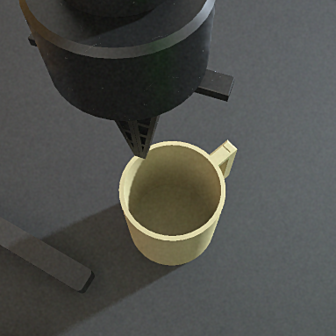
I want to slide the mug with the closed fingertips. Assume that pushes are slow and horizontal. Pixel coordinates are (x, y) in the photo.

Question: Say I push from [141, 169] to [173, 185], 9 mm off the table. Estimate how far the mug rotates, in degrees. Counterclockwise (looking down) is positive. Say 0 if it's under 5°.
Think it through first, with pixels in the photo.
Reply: In the photo, it goes mostly right.
The center of mass is at [177, 205]. Projected to the push's height, it's at [176, 215].
The push's line passes above the center of mass.
Pushing right, above the center of mass, turns it clockwise.
Answer: -27
